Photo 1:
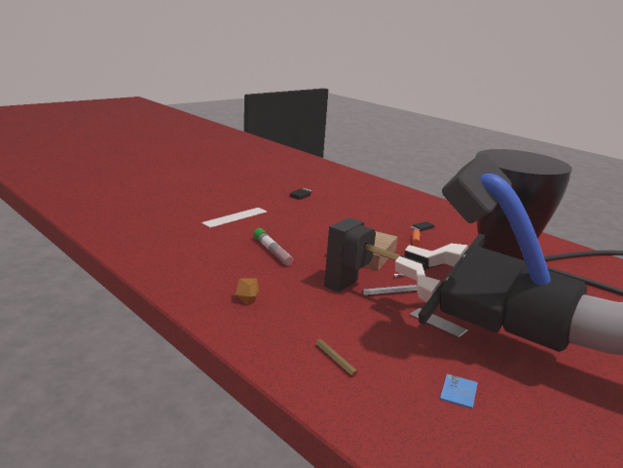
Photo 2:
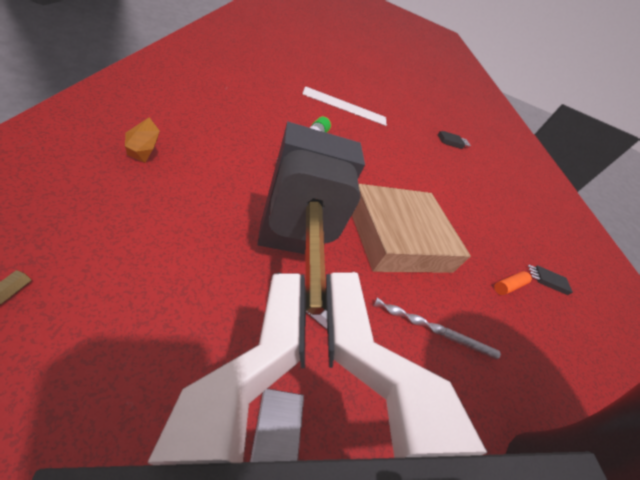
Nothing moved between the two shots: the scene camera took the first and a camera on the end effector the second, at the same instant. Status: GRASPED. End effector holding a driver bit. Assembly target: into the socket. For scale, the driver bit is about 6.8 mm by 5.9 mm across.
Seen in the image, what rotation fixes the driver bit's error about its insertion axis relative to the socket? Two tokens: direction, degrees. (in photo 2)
clockwise 18
